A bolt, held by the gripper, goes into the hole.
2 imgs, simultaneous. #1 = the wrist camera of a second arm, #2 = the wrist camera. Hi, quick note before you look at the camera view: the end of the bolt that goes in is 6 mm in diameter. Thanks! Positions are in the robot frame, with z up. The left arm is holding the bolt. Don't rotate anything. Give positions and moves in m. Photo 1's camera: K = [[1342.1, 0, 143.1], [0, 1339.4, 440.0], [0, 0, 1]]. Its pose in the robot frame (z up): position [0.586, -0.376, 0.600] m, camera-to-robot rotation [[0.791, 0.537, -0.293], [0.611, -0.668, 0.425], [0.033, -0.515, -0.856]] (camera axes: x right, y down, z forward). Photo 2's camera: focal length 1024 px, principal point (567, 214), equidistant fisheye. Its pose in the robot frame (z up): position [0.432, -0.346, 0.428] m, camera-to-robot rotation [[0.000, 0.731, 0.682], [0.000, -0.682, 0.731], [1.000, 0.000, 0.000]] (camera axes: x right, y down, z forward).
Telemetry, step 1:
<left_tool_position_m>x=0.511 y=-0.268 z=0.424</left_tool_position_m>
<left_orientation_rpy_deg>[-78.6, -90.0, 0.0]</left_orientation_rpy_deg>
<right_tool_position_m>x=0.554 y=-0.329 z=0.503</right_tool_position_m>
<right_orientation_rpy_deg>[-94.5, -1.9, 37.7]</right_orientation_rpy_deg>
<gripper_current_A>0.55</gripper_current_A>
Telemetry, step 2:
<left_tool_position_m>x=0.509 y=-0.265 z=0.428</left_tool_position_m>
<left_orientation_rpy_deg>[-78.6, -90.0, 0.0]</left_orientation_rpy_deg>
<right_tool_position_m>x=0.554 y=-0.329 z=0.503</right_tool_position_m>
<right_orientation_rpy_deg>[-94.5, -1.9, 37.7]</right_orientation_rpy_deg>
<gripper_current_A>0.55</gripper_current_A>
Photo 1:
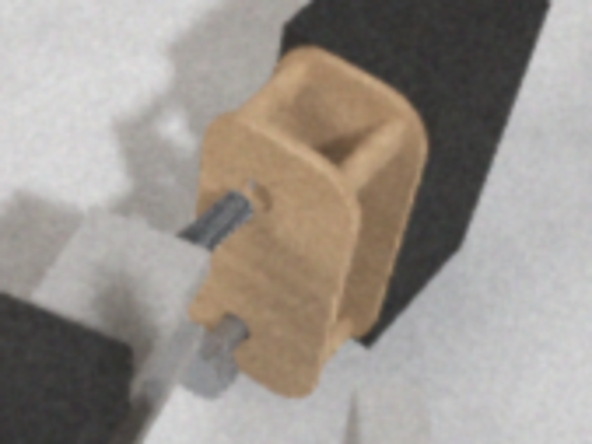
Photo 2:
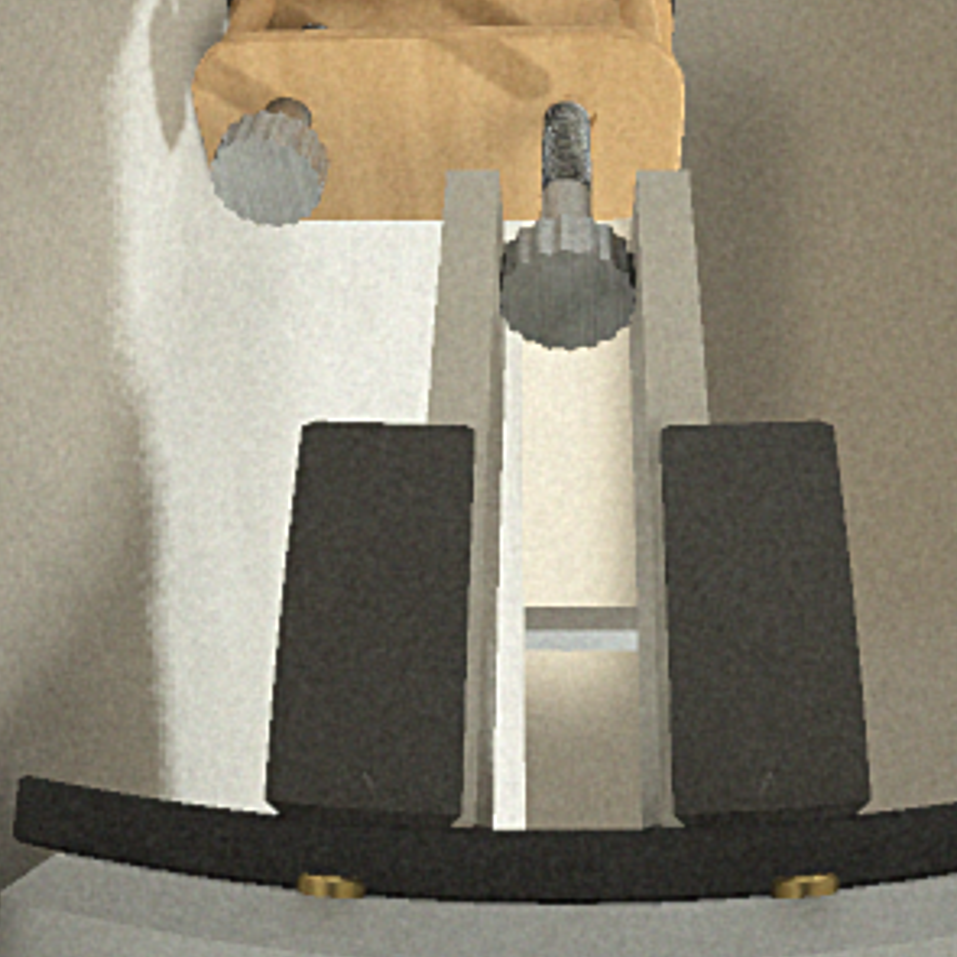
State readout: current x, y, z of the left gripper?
x=0.509 y=-0.265 z=0.428
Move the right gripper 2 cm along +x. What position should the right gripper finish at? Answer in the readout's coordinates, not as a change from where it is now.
x=0.574 y=-0.329 z=0.503
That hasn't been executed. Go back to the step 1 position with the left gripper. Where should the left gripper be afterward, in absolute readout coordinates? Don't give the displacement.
x=0.511 y=-0.268 z=0.424
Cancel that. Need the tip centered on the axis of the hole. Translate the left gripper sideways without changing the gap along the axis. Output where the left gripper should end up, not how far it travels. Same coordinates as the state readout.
x=0.510 y=-0.265 z=0.429
